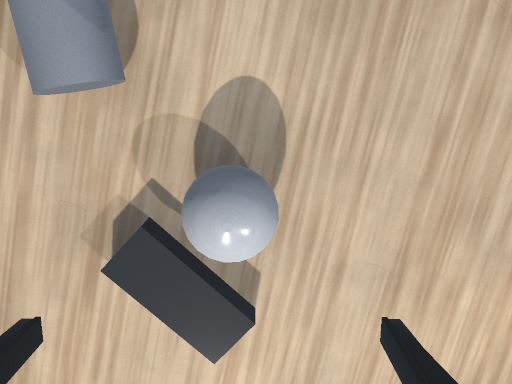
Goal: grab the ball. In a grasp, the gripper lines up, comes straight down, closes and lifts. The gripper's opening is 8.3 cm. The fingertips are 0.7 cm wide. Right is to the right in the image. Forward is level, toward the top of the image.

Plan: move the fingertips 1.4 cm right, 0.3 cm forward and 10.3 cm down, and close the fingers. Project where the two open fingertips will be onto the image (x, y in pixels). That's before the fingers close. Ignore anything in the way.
(173, 211) and (347, 212)

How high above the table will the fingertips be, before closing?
2.9 cm

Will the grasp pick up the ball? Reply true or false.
true

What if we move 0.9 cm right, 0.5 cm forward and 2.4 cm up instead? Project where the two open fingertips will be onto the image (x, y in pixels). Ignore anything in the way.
(28, 367) and (466, 367)

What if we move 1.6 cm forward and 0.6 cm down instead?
(47, 256) and (377, 256)

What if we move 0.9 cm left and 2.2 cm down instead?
(46, 289) and (327, 290)
